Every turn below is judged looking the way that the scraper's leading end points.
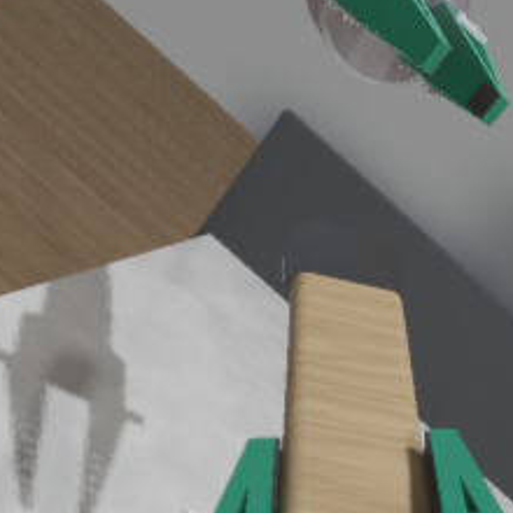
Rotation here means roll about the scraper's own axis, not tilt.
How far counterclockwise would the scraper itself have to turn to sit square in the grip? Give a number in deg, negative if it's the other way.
+17
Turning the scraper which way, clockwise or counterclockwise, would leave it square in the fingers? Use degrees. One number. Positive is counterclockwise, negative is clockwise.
+17
